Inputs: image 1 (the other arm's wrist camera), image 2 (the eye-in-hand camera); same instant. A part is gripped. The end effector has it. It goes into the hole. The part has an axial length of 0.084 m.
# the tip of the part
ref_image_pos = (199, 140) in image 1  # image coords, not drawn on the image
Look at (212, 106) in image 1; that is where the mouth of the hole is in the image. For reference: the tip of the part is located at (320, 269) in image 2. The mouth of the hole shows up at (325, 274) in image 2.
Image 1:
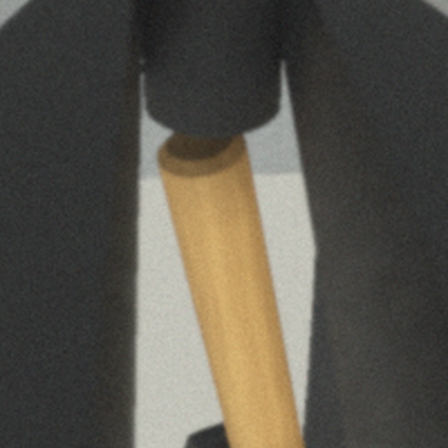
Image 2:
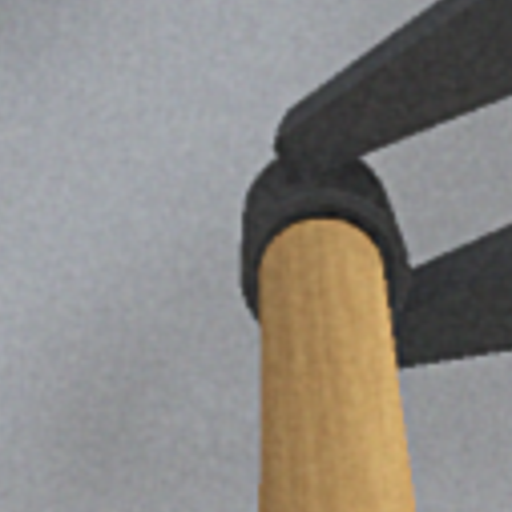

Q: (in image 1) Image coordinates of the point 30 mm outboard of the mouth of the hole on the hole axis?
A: (212, 285)
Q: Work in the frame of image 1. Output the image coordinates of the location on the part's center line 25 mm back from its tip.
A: (229, 276)
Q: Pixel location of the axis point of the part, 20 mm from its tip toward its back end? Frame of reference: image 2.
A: (326, 355)
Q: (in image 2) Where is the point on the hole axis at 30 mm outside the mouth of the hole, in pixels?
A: (335, 348)
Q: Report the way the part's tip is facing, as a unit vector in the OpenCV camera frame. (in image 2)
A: [-0.01, -0.57, 0.82]
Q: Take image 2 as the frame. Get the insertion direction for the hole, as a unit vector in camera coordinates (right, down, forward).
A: [-0.01, -0.40, 0.92]
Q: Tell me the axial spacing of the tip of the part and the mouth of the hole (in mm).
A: 5.1
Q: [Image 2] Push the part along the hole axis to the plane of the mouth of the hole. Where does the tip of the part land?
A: (319, 258)
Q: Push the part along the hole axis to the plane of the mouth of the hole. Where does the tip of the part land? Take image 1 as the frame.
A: (199, 106)
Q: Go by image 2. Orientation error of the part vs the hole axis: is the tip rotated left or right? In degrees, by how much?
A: 0°
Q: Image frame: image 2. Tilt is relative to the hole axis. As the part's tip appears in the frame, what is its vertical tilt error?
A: Tip tilted up
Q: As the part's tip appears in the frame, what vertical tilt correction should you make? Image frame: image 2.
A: Tip tilted down
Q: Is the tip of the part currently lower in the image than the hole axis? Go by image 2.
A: no
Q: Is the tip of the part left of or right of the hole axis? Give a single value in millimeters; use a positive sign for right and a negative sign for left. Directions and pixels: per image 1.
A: -1.8
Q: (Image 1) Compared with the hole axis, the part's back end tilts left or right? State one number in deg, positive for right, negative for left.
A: 10
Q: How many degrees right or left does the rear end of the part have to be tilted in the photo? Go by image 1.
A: 10° left.
